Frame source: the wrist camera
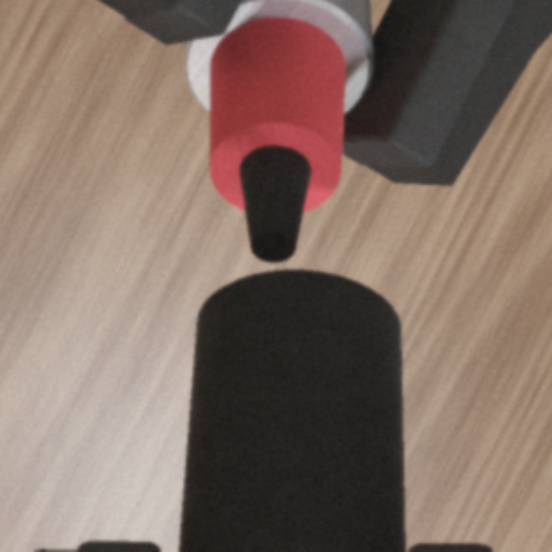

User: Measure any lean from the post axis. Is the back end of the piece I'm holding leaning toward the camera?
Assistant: No.
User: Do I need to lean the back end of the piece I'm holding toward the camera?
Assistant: Yes.
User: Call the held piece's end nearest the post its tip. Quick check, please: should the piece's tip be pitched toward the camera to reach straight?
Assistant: No
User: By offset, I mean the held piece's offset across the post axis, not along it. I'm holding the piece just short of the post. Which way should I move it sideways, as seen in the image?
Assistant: Left.
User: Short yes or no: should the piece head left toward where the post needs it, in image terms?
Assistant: Yes
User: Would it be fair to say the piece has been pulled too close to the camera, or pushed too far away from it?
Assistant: pulled
